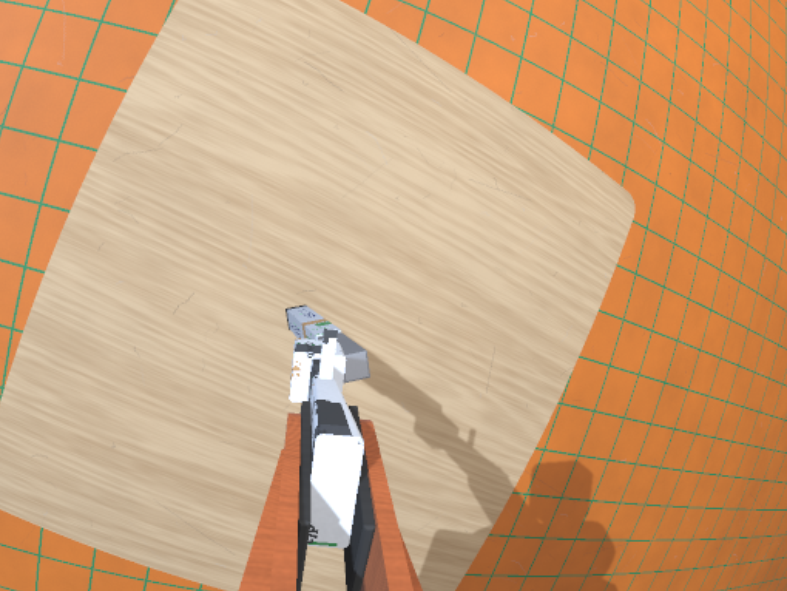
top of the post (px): (355, 367)
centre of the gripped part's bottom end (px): (315, 362)
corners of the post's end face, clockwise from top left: (342, 358), (365, 354), (368, 376), (346, 381)
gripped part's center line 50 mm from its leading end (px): (321, 409)
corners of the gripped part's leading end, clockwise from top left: (295, 337), (340, 342), (335, 386), (290, 381)
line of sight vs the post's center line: 22 deg
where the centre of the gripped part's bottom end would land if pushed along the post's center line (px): (304, 349)
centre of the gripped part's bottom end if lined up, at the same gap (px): (371, 381)

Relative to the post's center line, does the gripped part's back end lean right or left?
left

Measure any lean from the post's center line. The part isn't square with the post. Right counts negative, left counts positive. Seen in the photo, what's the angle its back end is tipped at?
11°

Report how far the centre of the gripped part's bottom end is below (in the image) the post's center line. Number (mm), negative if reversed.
-7.4

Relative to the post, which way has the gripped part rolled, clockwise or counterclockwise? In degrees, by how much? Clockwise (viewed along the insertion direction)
clockwise, 15 deg

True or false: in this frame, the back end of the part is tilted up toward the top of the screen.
True

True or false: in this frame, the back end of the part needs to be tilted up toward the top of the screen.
False
